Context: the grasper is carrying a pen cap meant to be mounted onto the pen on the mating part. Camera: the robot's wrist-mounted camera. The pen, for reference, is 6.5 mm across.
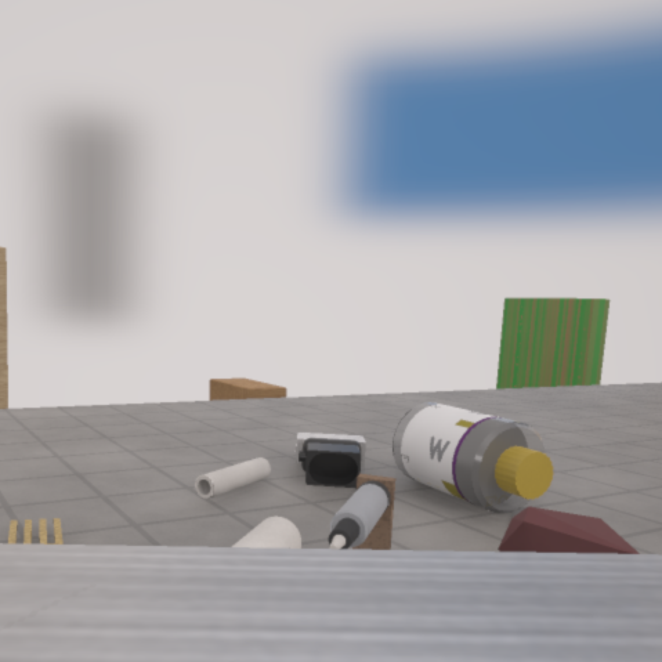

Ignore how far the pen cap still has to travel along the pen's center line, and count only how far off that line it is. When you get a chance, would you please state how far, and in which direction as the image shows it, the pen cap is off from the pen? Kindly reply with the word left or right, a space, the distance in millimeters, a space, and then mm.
left 10.0 mm
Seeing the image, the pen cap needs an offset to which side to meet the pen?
The right
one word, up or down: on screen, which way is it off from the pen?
up
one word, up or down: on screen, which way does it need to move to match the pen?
down
